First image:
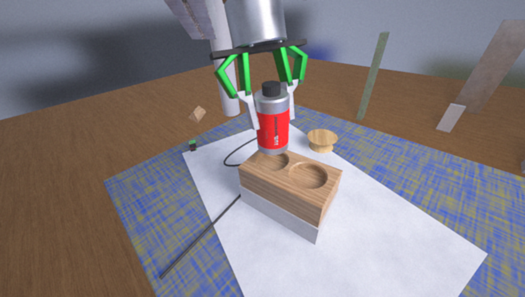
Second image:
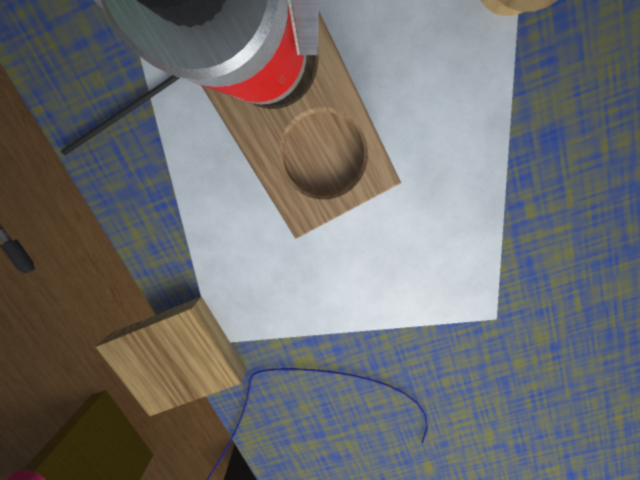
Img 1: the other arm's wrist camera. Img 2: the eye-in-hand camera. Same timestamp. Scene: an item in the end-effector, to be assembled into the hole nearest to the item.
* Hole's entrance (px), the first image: (271, 159)
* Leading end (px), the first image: (272, 146)
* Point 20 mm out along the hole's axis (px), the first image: (271, 148)
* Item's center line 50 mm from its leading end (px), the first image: (272, 115)
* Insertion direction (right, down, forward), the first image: [0.05, 0.79, 0.61]
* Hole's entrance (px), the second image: (269, 56)
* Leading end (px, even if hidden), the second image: (259, 53)
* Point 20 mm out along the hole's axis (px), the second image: (262, 46)
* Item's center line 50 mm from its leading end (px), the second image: (224, 16)
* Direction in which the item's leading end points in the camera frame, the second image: [0.01, -0.31, 0.95]
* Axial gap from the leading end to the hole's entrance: 28 mm
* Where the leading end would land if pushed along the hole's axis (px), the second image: (270, 65)
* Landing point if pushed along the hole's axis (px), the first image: (273, 160)
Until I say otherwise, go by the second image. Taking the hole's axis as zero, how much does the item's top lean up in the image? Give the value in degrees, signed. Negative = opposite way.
0
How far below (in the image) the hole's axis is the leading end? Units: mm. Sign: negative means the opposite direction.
5
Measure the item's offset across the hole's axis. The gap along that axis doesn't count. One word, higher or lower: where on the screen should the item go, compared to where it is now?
higher
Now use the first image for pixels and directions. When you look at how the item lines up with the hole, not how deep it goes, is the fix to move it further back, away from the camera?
Yes
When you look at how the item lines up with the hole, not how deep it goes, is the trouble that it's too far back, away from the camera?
No
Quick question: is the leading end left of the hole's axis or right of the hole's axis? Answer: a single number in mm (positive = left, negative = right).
-2
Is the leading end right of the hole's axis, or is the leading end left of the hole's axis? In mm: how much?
Right, 2 mm
